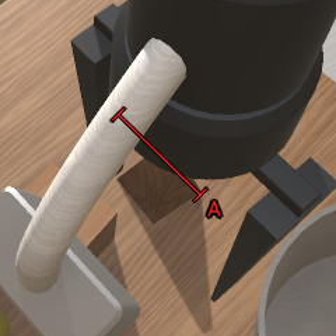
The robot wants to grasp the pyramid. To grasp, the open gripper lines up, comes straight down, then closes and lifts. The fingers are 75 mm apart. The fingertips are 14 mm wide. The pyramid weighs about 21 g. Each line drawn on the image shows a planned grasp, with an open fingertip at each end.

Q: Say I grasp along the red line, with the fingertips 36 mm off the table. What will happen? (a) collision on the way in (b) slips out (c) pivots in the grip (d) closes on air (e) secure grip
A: e
